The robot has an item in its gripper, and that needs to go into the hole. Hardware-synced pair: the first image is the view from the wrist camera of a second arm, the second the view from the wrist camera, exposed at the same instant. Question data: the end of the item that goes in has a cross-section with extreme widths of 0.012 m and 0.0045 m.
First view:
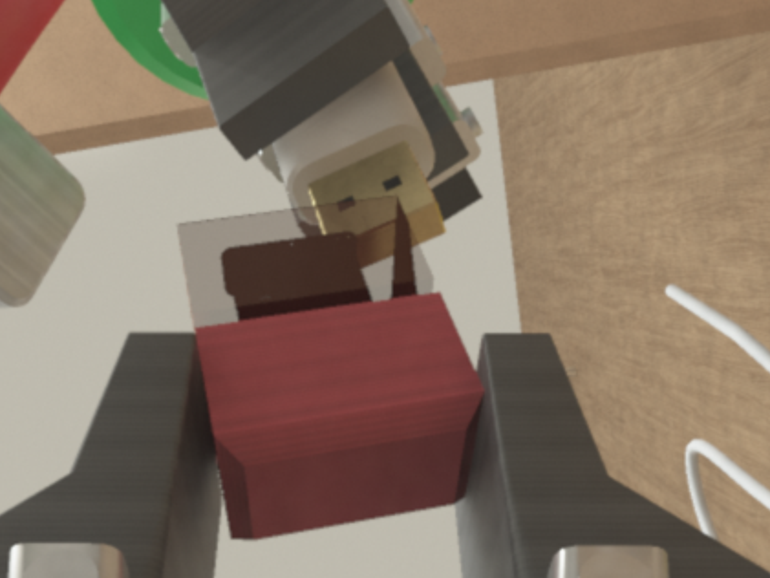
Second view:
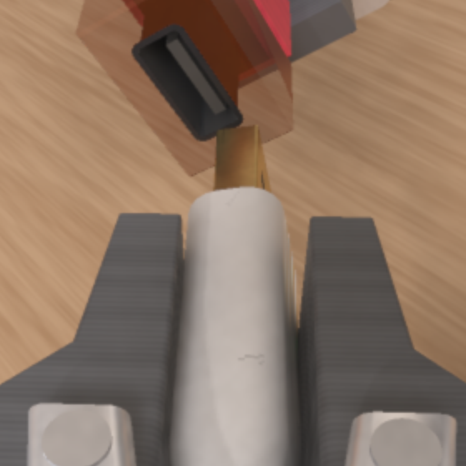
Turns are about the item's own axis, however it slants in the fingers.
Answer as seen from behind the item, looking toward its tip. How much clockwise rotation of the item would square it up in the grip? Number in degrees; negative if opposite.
10.8
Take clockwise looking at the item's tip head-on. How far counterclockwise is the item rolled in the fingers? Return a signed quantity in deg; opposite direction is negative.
-10.8
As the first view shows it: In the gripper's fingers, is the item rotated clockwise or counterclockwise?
clockwise
